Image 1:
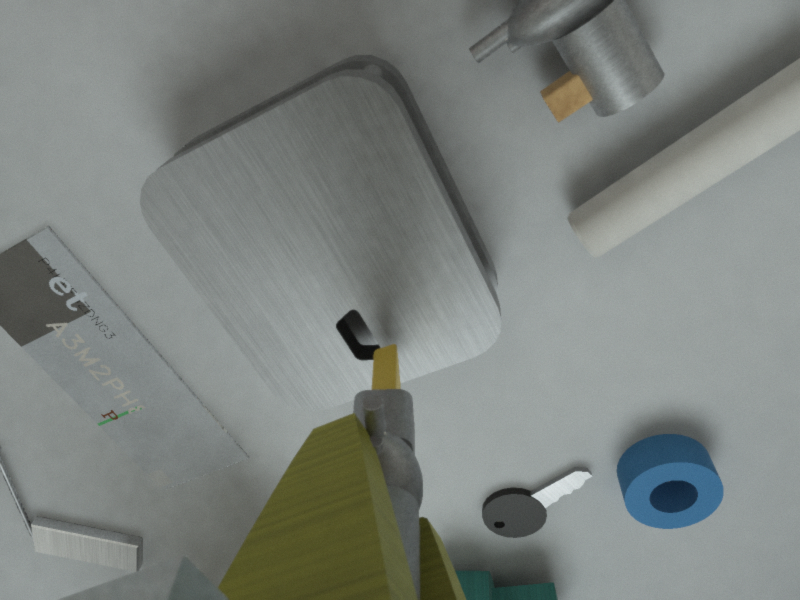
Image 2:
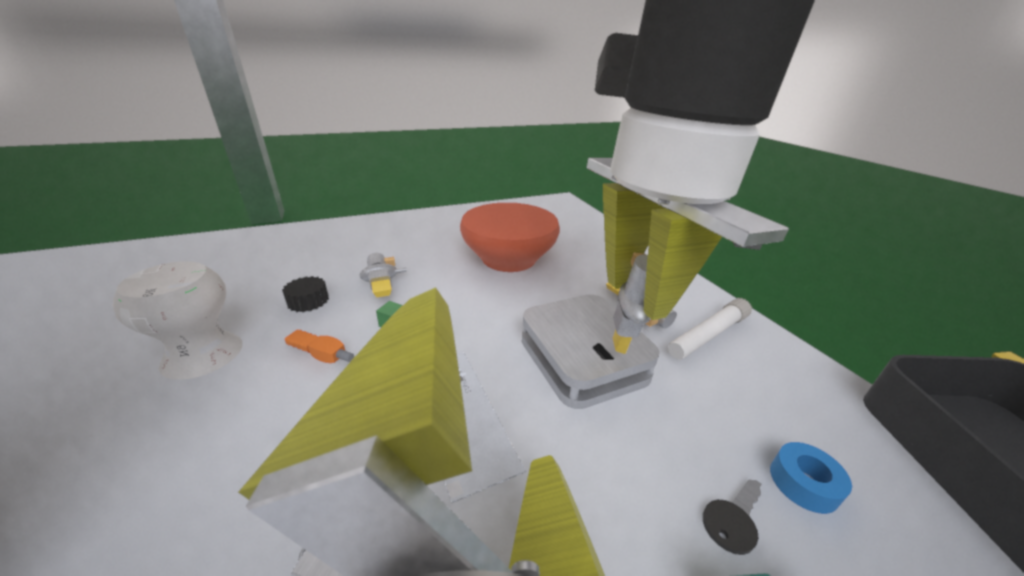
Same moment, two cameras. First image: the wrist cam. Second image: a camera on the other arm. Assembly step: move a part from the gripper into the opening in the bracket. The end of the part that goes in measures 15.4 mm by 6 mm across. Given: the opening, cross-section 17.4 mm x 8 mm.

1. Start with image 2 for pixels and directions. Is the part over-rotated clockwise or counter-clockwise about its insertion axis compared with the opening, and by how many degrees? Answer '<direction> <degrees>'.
clockwise 23.7
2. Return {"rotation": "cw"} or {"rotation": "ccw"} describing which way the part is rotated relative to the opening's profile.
{"rotation": "cw"}
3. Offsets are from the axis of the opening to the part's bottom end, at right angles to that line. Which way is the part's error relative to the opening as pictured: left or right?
Right
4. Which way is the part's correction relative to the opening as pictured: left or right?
Left
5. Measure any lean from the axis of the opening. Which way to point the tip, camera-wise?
Toward the camera.
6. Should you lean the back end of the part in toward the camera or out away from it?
away
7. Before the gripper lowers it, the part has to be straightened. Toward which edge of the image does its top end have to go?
Left
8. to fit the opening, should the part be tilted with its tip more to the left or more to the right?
right
